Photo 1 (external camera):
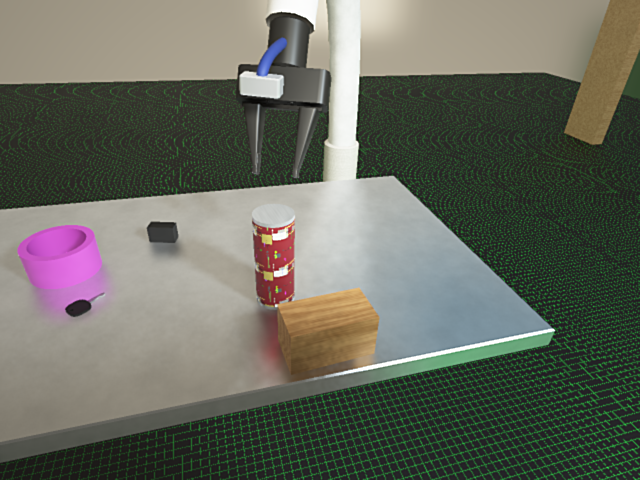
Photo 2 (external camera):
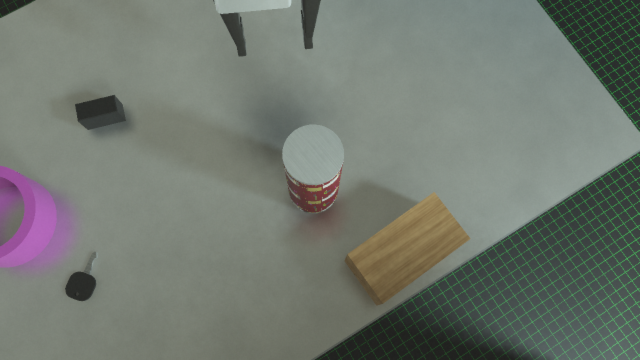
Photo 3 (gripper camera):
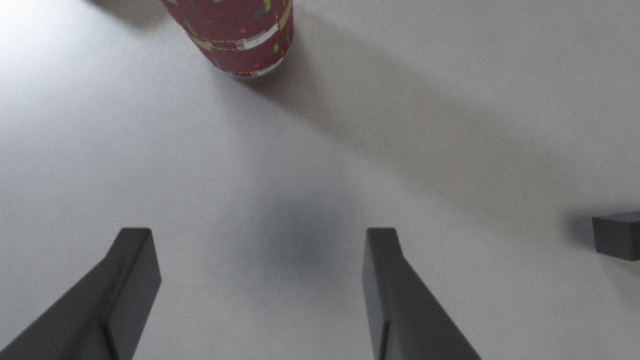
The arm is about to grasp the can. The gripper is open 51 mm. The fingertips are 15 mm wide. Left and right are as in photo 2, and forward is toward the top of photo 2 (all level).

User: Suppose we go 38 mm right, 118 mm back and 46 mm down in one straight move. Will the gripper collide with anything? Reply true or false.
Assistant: true
